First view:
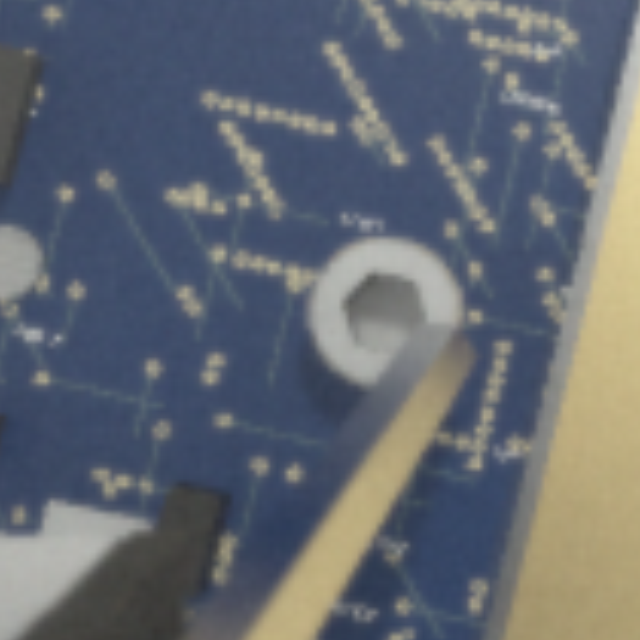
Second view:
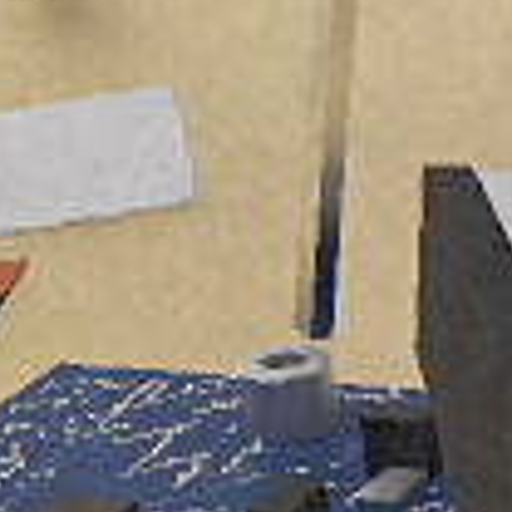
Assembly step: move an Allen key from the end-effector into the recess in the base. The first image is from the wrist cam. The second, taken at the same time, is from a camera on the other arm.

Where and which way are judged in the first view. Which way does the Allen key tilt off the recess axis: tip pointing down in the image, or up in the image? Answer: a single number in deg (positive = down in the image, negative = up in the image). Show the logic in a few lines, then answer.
Tip at [439, 355]
50 mm back along its center line: [292, 576]
If it were straight, that would be at [389, 335]
The difference has a component of 241.8 px down in the image
At about 21.37 px/mm, that's 241.8 / 21.37 = 11.3 mm
Its tail end leans asin(11.3 / 50) = 13° that way, so its tip points up in the image
Final answer: -13
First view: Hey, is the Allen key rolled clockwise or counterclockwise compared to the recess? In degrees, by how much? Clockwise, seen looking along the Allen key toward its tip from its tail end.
13 degrees counterclockwise
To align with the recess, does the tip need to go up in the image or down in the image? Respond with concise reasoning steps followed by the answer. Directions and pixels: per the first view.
Tip at [439, 355], recess at [384, 312]
Gap along the axis ≈ 1.7 mm
Pushed straight in, it lands at [440, 355]
Its miss has a component of 43.3 px down in the image
Scale that way ≈ 14.73 px/mm
Offset = 43.3 / 14.73 = 2.9 mm
Final answer: up
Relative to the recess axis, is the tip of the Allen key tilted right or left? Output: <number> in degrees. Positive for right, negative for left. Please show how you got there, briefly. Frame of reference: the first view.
Tip at [439, 355]
50 mm back along its center line: [292, 576]
If it were straight, that would be at [389, 335]
The difference has a component of 97.1 px left
At about 21.55 px/mm, that's 97.1 / 21.55 = 4.5 mm
Its tail end leans asin(4.5 / 50) = 5° that way, so its tip points right
Final answer: 5
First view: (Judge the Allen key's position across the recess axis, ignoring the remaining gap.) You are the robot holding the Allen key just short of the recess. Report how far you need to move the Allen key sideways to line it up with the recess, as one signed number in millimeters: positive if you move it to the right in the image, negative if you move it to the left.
-3.8 mm
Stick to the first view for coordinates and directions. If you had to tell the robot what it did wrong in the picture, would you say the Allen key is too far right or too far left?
I'd say it's too far right.
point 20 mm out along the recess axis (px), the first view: [361, 300]
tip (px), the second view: [315, 331]
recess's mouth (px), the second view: [283, 359]
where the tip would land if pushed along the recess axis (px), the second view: [317, 345]
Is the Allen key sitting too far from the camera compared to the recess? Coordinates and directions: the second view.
Yes
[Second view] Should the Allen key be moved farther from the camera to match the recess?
No
